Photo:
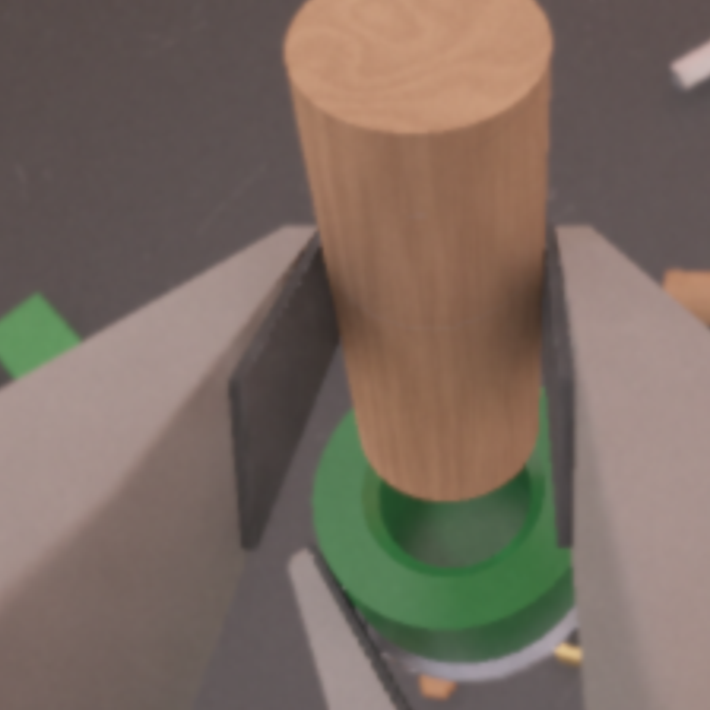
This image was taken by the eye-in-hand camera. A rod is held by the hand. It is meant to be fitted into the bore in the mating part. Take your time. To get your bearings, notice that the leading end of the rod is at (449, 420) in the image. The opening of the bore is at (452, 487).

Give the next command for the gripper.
Swing the rod's tail end 7° to the left and 5° toward the viewer, pivoting on its tip. Move the rod 0.002 m to the left and 0.004 m away from the viewer. Then guide it straight in.
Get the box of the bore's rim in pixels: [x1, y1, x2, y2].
[376, 417, 529, 562]
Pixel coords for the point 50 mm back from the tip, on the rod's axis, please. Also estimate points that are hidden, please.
(423, 96)
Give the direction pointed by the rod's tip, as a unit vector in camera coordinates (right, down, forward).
[0.00, 0.62, 0.78]
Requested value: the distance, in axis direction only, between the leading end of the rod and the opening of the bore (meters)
0.027 m
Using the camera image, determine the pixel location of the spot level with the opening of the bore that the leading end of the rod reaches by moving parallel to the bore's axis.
(474, 505)
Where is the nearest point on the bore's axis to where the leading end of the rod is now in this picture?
(424, 400)
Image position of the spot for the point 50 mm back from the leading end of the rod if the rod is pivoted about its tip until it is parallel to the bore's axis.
(368, 151)
